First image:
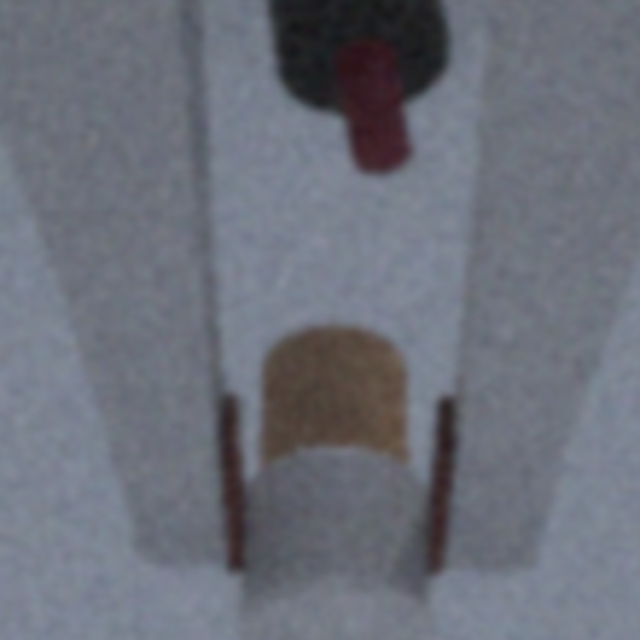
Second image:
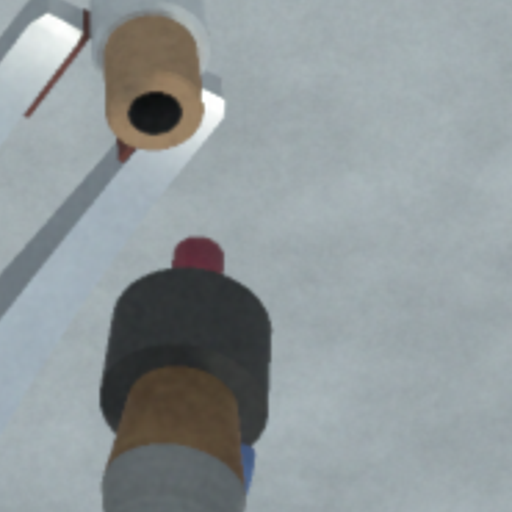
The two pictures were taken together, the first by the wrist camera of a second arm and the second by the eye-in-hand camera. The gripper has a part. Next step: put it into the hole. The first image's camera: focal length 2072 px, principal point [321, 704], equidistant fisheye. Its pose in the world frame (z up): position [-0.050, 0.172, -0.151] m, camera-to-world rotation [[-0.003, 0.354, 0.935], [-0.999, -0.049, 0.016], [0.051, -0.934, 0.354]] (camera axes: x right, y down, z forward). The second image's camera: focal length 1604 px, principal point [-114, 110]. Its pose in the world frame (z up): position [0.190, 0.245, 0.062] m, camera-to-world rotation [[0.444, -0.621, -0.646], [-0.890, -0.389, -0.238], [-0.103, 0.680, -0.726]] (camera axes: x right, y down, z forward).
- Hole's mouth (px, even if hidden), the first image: [333, 365]
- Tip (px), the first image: [382, 156]
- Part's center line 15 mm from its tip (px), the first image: [358, 26]
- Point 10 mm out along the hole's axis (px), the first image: [332, 266]
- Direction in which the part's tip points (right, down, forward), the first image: [0.12, 0.90, -0.41]
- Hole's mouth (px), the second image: [155, 113]
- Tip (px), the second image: [198, 254]
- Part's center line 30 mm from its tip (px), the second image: [175, 473]
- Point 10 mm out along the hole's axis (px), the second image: [159, 166]
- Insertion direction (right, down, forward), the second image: [0.09, -0.57, 0.81]
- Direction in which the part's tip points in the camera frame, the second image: [0.22, -0.56, 0.80]
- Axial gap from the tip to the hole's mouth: 22.0 mm
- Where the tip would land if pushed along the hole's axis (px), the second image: [186, 128]
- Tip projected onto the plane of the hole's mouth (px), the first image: [387, 365]
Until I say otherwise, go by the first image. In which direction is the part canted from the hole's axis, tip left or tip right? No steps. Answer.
Right
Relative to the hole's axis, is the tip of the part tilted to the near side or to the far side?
Far side
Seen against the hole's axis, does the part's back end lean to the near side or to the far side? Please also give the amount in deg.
Near side, 4°
